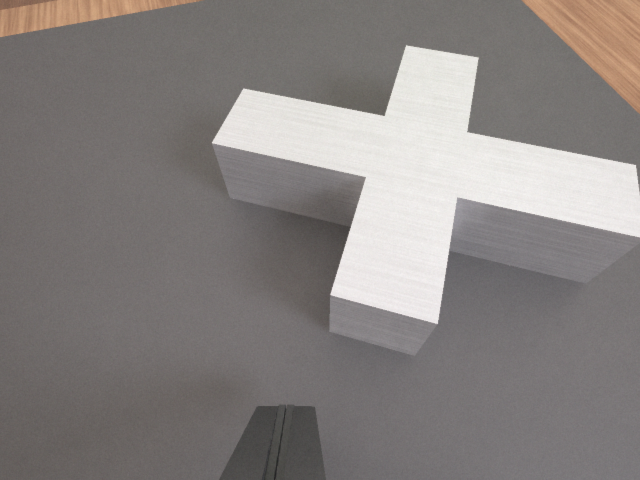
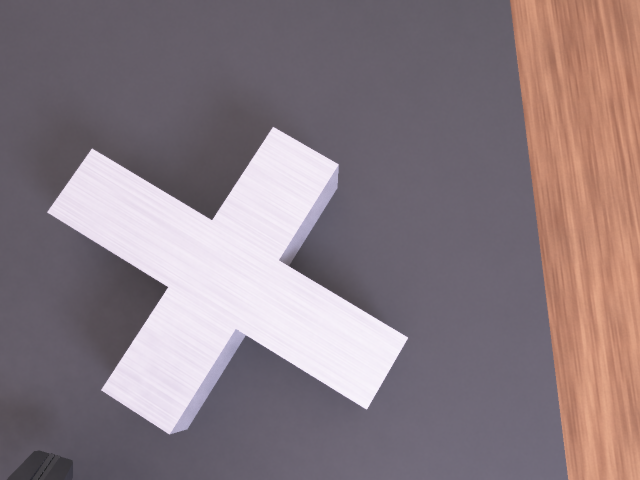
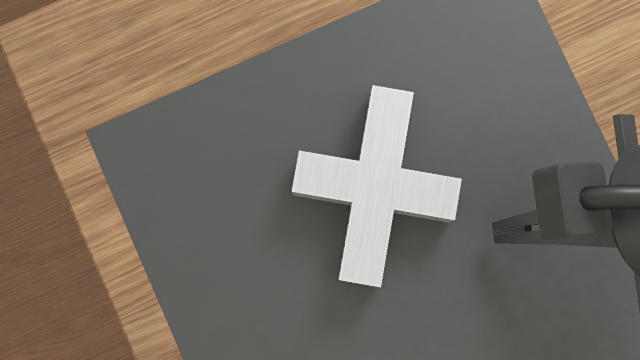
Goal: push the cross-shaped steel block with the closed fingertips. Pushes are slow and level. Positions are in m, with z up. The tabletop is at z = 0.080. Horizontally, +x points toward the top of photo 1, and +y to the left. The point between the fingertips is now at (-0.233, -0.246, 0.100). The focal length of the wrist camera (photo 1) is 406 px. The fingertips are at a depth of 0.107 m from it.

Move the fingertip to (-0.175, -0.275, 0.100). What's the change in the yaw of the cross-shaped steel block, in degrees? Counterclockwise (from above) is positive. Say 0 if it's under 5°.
0

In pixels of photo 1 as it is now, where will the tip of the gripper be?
(381, 229)

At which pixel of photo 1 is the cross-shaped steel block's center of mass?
(409, 183)

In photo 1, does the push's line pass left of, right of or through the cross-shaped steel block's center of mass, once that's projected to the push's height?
Through it
